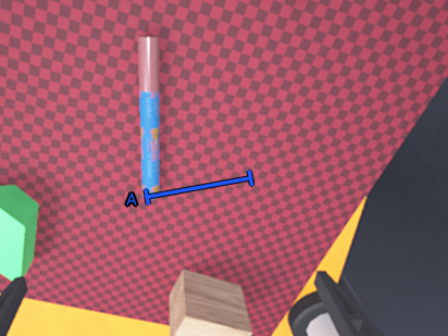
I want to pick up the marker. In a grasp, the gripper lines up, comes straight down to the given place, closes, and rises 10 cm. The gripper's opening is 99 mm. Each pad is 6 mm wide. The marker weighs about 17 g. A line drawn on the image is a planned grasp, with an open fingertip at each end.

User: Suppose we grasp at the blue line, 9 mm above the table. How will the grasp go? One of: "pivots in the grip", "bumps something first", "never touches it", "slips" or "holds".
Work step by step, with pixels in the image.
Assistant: Open fingertips: (146, 196) and (250, 178)
Way in: a finger hits the marker at (146, 199).
Answer: bumps something first
